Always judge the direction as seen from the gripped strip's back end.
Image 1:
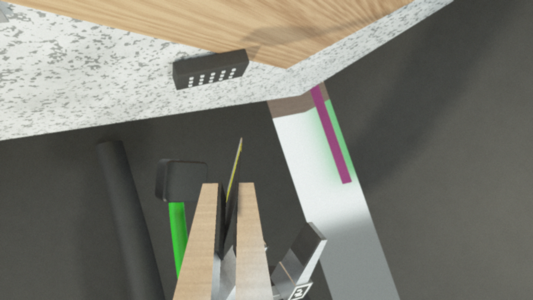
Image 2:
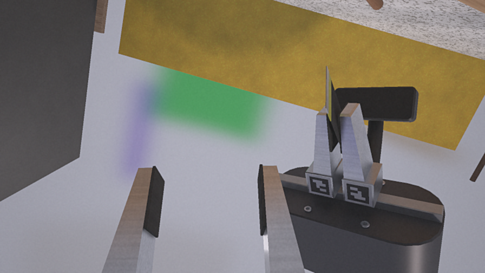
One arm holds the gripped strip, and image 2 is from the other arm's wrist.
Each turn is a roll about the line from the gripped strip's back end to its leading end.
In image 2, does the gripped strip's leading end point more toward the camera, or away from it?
toward

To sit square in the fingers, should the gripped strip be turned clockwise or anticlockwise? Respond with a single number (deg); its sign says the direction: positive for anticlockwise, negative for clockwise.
15

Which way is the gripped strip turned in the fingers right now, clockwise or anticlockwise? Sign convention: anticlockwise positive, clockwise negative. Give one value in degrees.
-15
